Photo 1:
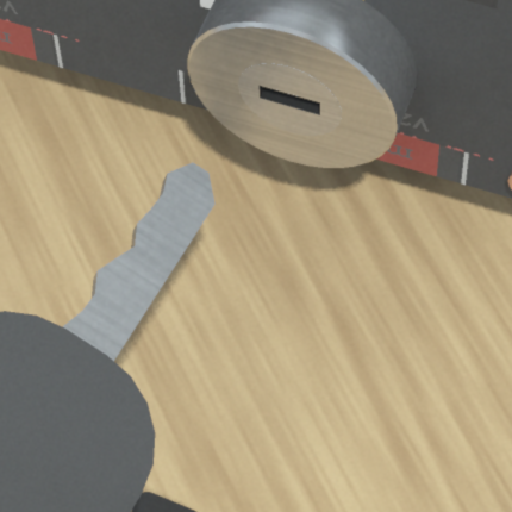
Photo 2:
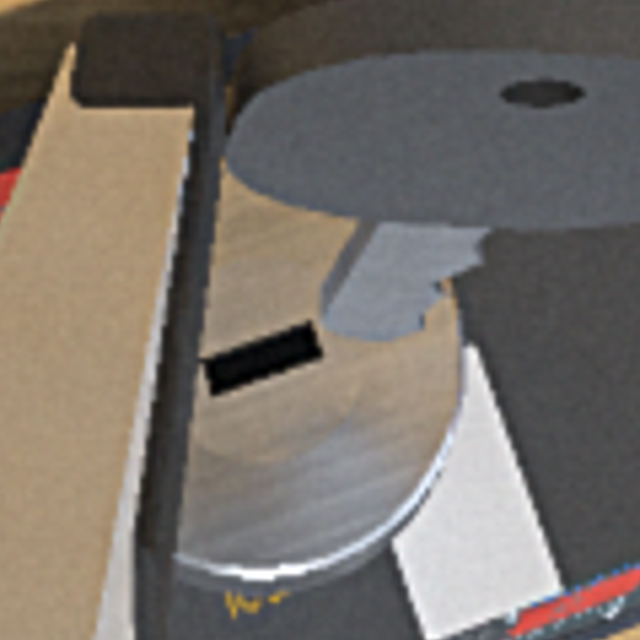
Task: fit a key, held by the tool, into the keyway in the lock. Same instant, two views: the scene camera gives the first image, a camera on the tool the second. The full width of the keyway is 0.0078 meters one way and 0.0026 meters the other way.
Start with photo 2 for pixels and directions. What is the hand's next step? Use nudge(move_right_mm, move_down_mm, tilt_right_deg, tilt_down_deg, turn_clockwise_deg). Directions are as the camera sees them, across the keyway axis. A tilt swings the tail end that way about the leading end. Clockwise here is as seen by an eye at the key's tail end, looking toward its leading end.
nudge(-6.4, -1.0, -7, 2, -20)
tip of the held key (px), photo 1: (198, 171)
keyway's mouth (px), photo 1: (289, 100)
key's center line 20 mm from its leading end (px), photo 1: (111, 304)
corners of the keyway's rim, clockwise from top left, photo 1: (259, 84), (320, 102), (320, 115), (259, 97)
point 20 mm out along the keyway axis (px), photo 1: (230, 232)
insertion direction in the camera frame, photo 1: [0.35, -0.77, 0.53]
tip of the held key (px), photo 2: (370, 323)
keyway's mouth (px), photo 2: (262, 358)
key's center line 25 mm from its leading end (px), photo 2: (449, 203)
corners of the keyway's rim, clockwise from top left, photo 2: (199, 359), (312, 319), (325, 358), (212, 398)
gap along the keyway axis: 15.3 mm
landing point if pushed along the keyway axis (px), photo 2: (359, 376)
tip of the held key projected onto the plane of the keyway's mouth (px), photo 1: (245, 71)
